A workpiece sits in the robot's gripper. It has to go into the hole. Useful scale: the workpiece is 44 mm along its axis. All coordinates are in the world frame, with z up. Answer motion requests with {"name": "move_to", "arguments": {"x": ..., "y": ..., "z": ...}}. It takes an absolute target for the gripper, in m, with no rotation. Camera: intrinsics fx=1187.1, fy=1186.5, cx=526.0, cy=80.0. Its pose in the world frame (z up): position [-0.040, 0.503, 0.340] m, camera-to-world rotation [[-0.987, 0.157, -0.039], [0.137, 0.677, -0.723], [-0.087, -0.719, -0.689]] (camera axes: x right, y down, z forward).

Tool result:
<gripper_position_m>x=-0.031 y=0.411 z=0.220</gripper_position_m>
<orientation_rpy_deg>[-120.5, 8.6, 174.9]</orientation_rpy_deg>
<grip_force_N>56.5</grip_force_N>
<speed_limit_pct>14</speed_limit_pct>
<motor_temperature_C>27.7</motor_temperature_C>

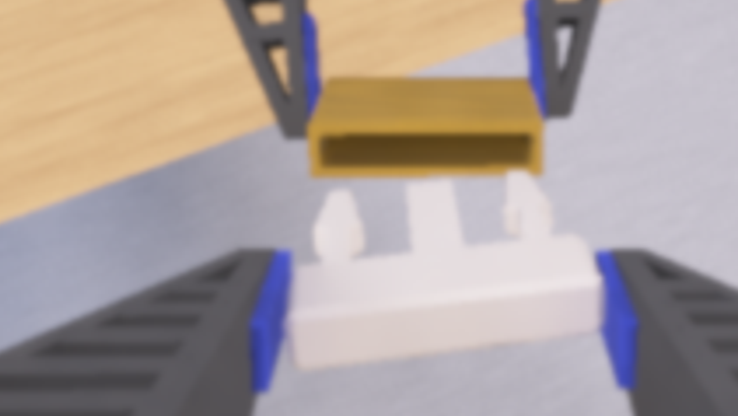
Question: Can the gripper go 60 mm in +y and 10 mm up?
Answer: {"name": "move_to", "arguments": {"x": -0.031, "y": 0.471, "z": 0.230}}

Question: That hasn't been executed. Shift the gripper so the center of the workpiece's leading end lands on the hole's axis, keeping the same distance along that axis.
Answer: {"name": "move_to", "arguments": {"x": -0.031, "y": 0.409, "z": 0.223}}
